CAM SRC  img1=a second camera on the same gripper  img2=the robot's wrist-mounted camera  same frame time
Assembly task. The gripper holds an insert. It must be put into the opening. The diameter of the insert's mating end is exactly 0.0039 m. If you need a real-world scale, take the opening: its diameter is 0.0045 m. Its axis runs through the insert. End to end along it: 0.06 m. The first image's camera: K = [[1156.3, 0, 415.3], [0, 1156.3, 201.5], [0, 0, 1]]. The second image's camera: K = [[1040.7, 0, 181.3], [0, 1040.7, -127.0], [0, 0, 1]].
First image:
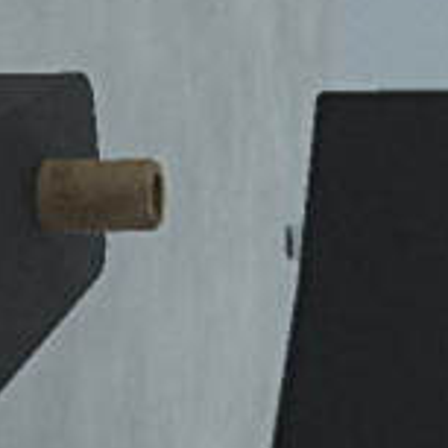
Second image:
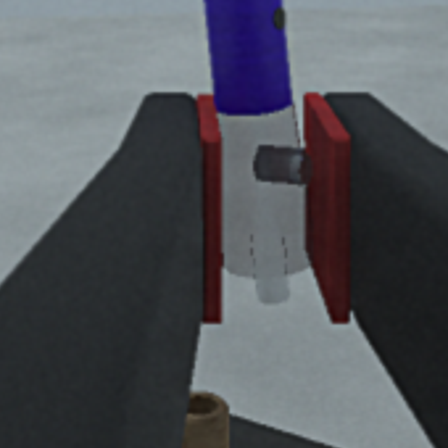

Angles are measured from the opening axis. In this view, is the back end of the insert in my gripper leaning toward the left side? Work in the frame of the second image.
Yes

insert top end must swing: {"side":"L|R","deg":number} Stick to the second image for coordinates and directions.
{"side":"R","deg":6}

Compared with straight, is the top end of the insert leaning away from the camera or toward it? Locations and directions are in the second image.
Toward

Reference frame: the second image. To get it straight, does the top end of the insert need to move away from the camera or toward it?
Away

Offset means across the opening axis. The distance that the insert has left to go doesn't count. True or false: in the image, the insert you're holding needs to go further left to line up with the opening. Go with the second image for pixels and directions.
True

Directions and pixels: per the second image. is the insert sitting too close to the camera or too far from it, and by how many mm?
too far from the camera, 2 mm
